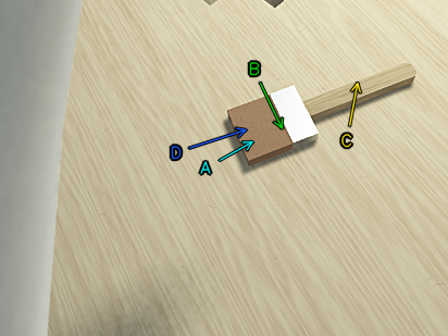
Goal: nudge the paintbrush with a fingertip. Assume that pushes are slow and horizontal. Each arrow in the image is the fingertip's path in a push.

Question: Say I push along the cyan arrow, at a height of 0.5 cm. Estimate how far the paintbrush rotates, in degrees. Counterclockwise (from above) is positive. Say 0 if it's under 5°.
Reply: 0
